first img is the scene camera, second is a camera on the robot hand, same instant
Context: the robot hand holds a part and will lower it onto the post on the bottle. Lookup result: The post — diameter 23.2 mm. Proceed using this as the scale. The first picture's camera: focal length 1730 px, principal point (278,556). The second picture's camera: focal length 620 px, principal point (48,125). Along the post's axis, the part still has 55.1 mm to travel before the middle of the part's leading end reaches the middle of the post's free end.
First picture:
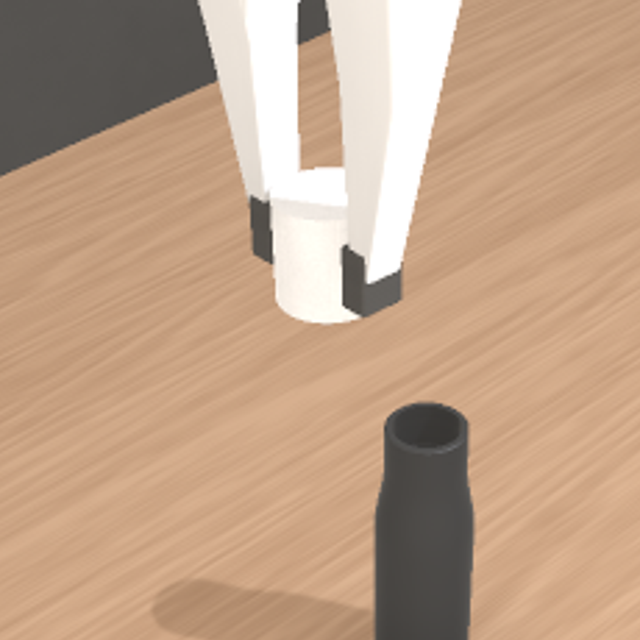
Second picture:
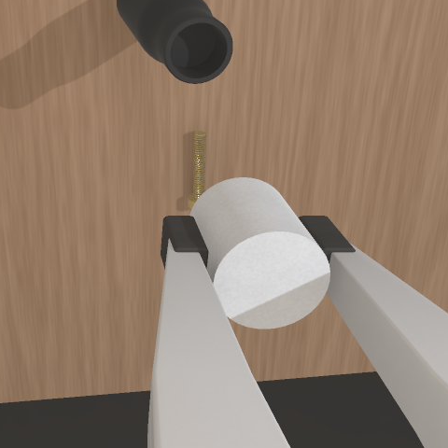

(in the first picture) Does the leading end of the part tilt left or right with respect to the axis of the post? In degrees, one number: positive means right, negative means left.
1

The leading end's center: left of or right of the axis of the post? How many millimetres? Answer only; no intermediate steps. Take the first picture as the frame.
left, 24.9 mm

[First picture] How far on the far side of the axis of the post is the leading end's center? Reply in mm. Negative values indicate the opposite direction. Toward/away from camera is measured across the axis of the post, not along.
-19.7

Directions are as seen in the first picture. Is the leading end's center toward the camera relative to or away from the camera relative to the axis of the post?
toward

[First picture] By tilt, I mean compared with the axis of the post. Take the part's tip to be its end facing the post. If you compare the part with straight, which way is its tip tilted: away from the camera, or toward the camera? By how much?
Toward the camera, 3 degrees
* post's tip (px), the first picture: (426,426)
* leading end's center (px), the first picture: (330,295)
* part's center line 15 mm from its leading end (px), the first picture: (328,240)
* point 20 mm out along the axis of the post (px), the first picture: (428,366)
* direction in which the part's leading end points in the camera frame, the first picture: [0.05, 0.78, 0.63]
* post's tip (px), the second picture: (198,51)
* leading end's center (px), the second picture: (237,221)
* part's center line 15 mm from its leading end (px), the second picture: (254,252)
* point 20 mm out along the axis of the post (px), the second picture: (216,68)
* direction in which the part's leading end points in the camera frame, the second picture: [0.00, -0.36, 0.93]
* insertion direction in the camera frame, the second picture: [-0.05, -0.38, 0.92]
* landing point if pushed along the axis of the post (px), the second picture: (185,139)
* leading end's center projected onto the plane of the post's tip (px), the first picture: (333,472)

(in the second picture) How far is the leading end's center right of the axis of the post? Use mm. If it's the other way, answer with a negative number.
-1.6

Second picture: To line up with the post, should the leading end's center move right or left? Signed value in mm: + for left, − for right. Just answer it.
-1.6
